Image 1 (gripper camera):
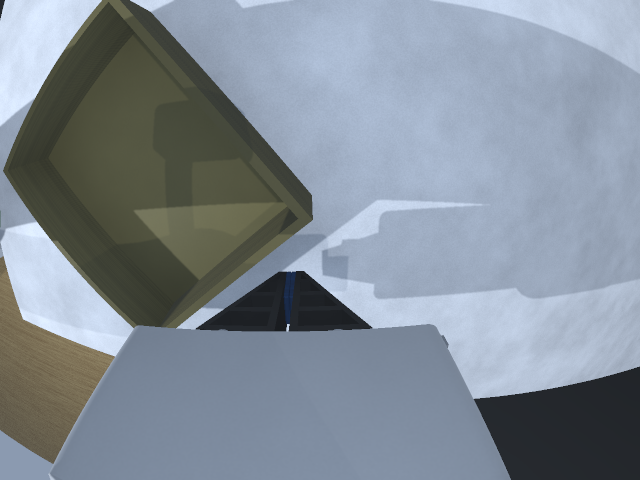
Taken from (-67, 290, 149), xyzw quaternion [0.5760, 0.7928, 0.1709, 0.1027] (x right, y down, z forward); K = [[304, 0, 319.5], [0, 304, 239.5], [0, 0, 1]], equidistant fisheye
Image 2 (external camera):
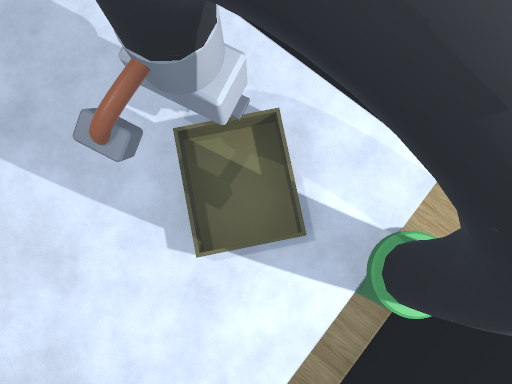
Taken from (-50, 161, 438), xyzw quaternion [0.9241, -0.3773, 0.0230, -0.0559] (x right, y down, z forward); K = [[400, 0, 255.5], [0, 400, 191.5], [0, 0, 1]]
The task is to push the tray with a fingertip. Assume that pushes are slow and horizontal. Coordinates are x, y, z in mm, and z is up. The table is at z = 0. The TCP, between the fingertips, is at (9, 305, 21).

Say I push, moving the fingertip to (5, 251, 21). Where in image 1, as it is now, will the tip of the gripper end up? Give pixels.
(188, 246)

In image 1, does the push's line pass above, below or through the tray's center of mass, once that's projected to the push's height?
Below it

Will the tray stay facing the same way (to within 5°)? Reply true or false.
false
